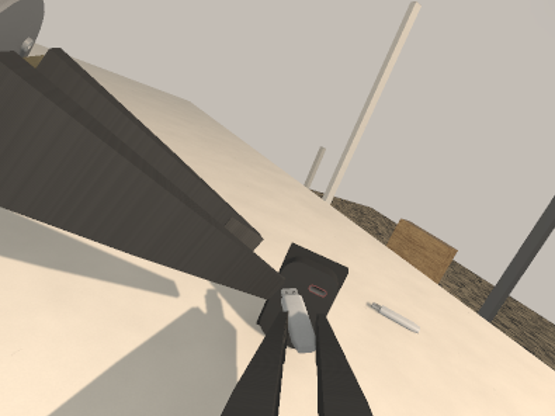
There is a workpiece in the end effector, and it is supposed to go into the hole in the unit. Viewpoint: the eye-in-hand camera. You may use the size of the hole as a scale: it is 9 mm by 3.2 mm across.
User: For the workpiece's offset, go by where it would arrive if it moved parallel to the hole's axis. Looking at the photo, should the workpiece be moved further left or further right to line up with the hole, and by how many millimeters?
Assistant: Further right, 14.2 mm
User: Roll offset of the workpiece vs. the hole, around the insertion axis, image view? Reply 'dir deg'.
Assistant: ccw 21
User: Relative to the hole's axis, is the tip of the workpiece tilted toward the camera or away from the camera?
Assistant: toward
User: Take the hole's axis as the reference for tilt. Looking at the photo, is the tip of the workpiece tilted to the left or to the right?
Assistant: To the left.
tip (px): (288, 290)
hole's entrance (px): (317, 290)
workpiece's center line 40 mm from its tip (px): (306, 349)
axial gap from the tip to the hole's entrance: 9.4 mm
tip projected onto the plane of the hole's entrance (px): (291, 283)
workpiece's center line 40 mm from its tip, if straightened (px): (272, 329)
